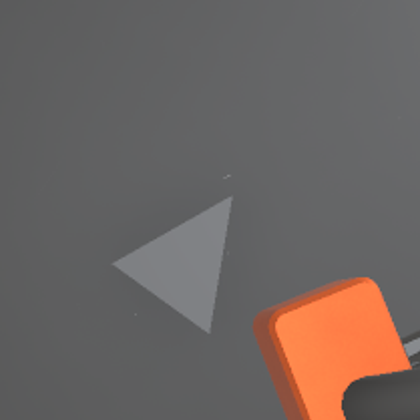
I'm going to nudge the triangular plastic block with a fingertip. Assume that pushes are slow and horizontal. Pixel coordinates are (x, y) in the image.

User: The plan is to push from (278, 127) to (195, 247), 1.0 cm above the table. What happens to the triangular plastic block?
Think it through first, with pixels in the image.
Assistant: In the image, it goes mostly down.
The center of mass is at (184, 263).
The push's line passes through the center of mass.
Pushing down, through the center of mass, slides it with almost no turn.
Answer: It slides along with almost no turn.
